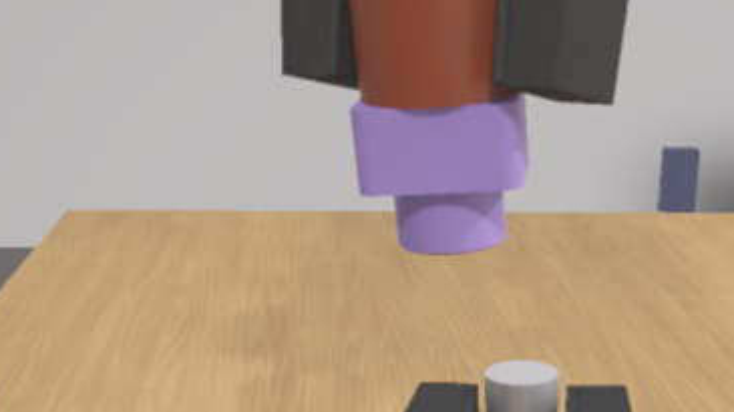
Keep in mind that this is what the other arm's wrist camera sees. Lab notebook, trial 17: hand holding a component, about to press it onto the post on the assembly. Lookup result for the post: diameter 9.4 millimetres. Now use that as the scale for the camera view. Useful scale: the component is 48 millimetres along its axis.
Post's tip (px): (521, 372)
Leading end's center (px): (452, 240)
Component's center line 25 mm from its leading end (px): (435, 38)
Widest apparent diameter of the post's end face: 74 px
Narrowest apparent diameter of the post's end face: 24 px
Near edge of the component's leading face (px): (451, 255)
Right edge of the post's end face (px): (558, 372)
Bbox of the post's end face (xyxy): [484, 360, 558, 385]
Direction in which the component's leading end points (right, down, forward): [0.05, 0.91, 0.41]

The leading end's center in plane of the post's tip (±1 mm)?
No
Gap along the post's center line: 14.7 mm
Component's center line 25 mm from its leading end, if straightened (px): (447, 37)
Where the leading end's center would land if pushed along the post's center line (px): (455, 349)

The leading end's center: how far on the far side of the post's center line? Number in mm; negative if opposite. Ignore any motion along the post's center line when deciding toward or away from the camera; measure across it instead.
9.7

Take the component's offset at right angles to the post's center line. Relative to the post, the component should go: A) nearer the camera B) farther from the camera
A

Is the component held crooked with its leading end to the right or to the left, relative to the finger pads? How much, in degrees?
Right, 2°

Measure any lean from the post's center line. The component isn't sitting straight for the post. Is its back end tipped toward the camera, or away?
Toward

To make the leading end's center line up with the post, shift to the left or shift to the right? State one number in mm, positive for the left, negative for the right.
-8.5

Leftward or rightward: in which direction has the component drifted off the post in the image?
Leftward

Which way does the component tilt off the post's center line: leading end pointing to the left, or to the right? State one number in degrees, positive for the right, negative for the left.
3

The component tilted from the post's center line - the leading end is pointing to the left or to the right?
Right
